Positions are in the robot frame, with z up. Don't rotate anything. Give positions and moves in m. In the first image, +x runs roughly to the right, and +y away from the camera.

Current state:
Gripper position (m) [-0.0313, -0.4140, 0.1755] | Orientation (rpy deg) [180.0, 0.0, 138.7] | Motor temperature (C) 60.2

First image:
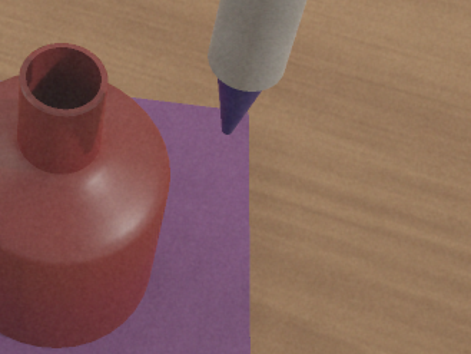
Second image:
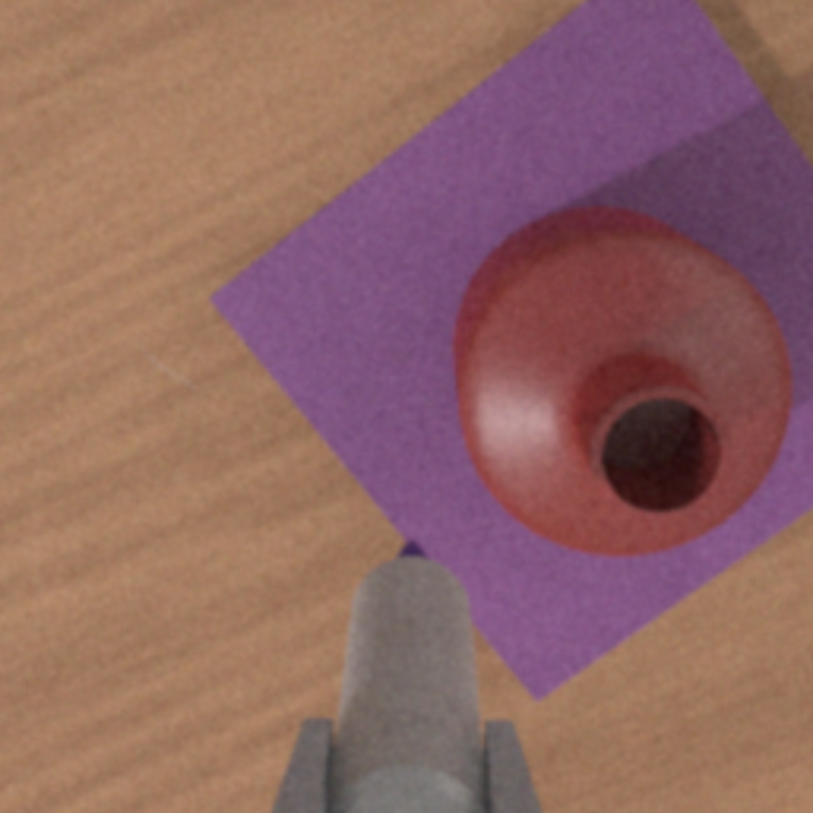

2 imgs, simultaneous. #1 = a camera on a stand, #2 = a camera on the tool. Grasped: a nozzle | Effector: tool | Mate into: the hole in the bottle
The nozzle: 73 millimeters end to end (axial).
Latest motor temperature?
60.2 C
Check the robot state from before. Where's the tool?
[-0.0313, -0.4140, 0.1755]
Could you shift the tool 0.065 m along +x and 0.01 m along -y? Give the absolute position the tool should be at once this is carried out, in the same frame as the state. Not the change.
[0.0337, -0.4240, 0.1755]
